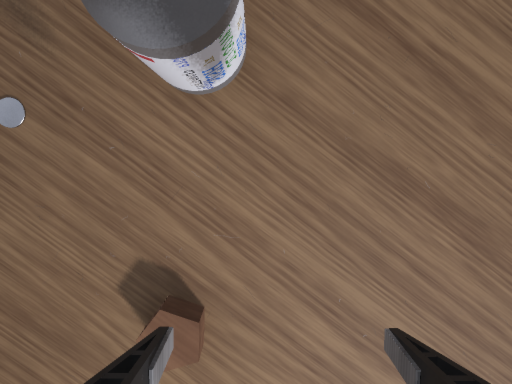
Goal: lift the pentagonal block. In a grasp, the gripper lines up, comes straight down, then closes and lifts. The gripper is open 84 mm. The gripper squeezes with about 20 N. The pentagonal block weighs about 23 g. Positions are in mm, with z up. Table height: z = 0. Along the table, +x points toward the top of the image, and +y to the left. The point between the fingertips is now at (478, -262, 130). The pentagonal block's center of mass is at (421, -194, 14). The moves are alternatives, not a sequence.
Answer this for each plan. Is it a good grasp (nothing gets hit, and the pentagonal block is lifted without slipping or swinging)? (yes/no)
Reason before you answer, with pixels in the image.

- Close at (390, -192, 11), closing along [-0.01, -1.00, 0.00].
Open fingertips: (118, 370) and (230, 371)
Their height above the table: 11 mm
Way in: clear.
Between the pads: nothing. They close 4 mm to the side of it.
Answer: no

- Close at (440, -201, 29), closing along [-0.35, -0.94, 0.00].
Open fingertips: (121, 296) and (237, 338)
Their height above the table: 29 mm
Way in: clear.
Between the pads: nothing. They close 2 mm short of it.
Answer: no

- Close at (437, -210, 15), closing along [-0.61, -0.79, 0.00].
Open fingertips: (150, 278) and (242, 346)
Their height above the table: 15 mm
Way in: clear.
The fingers overlap it by 13 mm from their tips.
They meet a corner or a slope.
That's too steep for friction to hold.
Answer: no

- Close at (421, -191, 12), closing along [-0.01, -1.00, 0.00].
Open fingertips: (115, 331) and (229, 332)
Their height above the table: 12 mm
Way in: clear.
The fingers overlap it by 15 mm from their tips.
Width at the pads: 43 mm
Once gripped, the pads press on it head-on.
Weight: about 23 g
Center of mass: (174, 332), 3 mm horizontally from the middle of where it's gripped
The pads can hold that.
Answer: yes

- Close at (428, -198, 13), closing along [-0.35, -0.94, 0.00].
Open fingertips: (127, 303) and (235, 342)
Their height above the table: 13 mm
Way in: clear.
The fingers overlap it by 15 mm from their tips.
Width at the pads: 38 mm
Once gripped, the pads press on it about 20° from head-on.
Weight: about 23 g
Center of mass: (174, 332), 8 mm horizontally from the middle of where it's gripped
The pads can hold that.
Answer: yes

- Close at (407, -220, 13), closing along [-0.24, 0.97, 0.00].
Open fingertips: (156, 363) and (266, 336)
Their height above the table: 13 mm
Way in: clear.
The fingers overlap it by 14 mm from their tips.
They meet a corner or a slope.
That's too steep for friction to hold.
Answer: no
